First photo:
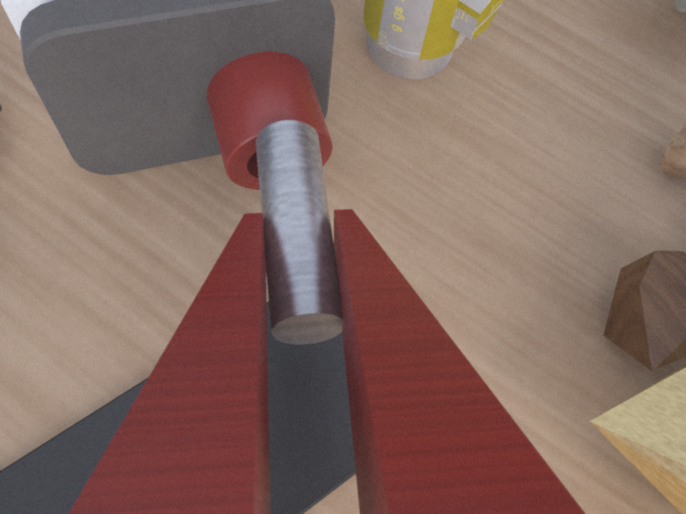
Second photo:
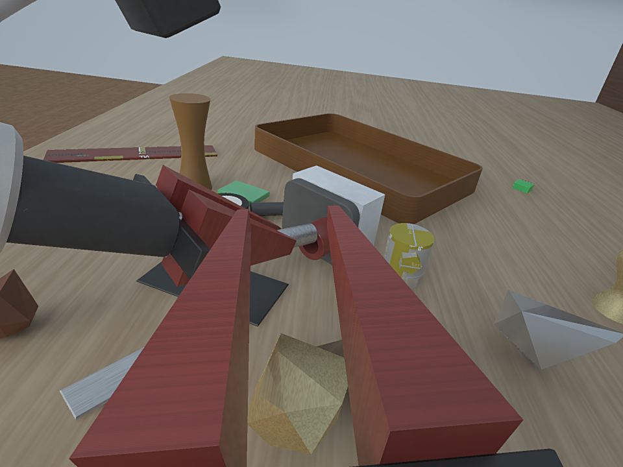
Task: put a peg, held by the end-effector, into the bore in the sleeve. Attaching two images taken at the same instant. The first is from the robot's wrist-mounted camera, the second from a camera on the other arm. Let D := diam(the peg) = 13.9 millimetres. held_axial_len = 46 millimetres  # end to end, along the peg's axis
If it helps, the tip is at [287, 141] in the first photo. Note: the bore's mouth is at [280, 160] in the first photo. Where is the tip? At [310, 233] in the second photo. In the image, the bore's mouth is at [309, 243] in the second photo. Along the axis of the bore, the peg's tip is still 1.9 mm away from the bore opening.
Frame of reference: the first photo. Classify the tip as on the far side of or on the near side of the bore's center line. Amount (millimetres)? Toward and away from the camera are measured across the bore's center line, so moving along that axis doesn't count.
9.9 mm to the near side

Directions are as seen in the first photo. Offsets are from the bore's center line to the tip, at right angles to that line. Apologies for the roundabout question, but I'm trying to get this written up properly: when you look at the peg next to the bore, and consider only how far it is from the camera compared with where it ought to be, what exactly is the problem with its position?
It's too close to the camera

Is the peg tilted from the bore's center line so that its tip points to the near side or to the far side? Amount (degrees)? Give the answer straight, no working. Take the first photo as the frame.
7.2° to the far side

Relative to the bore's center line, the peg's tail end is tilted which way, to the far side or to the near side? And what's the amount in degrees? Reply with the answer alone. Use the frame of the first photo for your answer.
7.2° to the near side

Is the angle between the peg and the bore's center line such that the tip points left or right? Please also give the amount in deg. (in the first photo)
8.2° right
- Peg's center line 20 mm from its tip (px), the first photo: [295, 216]
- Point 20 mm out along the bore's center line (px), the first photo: [301, 234]
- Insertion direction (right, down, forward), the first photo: [-0.28, -0.88, 0.39]
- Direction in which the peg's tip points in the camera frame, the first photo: [-0.13, -0.86, 0.50]
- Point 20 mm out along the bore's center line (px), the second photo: [290, 253]
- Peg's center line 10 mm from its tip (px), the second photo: [299, 235]
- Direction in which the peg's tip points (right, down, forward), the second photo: [0.75, -0.17, 0.64]
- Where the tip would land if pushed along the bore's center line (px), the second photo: [312, 232]
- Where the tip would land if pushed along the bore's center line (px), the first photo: [285, 134]

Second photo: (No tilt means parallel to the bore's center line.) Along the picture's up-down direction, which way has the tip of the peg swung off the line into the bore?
Downward

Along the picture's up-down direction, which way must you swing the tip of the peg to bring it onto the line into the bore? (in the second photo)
Upward
